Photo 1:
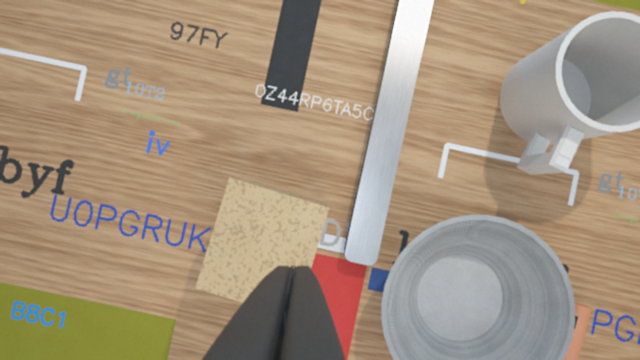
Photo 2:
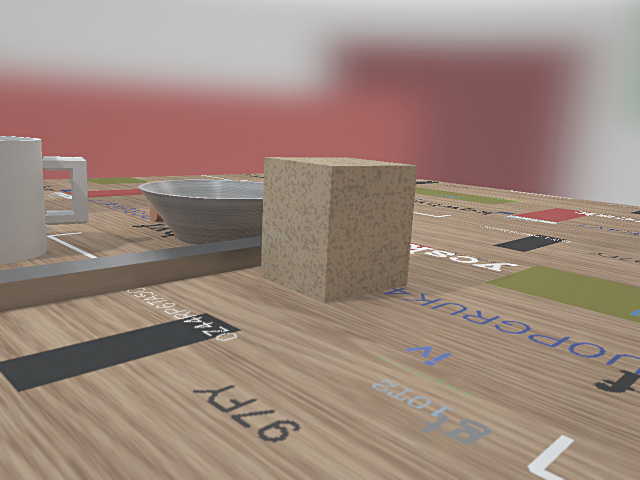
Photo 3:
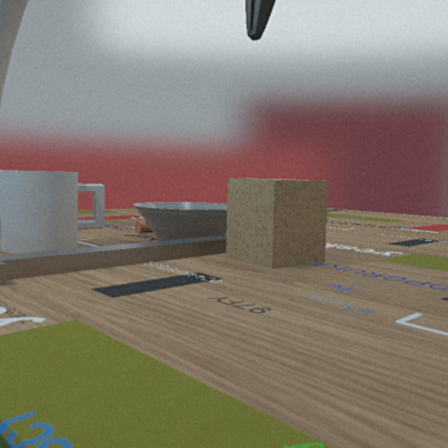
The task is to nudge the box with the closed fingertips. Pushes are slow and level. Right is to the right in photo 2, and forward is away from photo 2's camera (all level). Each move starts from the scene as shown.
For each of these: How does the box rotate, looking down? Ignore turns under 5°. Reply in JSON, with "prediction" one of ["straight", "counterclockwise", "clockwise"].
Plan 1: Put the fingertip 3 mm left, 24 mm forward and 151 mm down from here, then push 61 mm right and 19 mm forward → {"prediction": "clockwise"}
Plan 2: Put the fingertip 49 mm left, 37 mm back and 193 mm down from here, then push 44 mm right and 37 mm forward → {"prediction": "clockwise"}
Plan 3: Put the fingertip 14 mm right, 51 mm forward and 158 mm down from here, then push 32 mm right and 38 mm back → {"prediction": "clockwise"}
